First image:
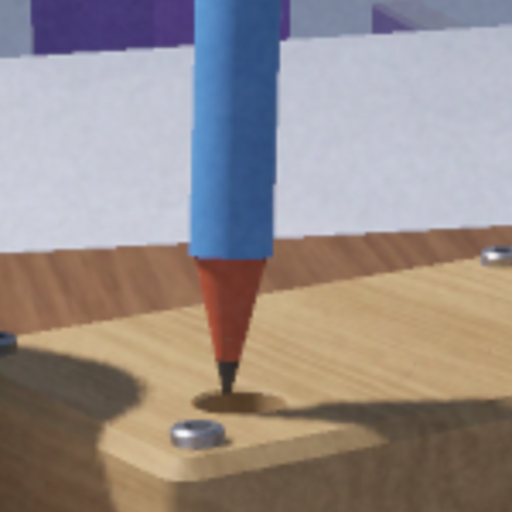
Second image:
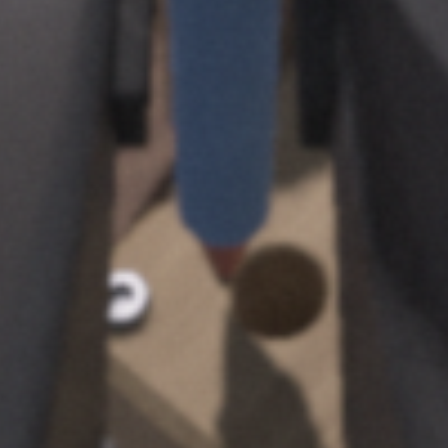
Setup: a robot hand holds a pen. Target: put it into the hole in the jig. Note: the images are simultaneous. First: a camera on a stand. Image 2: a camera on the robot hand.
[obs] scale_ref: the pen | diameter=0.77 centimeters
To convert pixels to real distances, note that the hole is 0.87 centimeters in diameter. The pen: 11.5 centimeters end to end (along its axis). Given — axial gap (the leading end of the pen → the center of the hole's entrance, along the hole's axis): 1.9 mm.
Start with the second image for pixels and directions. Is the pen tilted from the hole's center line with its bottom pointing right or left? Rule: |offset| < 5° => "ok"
left
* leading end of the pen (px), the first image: (227, 394)
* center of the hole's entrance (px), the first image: (241, 401)
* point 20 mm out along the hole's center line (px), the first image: (237, 188)
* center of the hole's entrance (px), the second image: (278, 290)
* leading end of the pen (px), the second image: (224, 284)
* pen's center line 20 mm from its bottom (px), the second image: (224, 151)
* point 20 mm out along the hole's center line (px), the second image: (244, 161)
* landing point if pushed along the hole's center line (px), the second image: (227, 295)
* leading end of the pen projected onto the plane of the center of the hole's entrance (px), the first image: (227, 414)
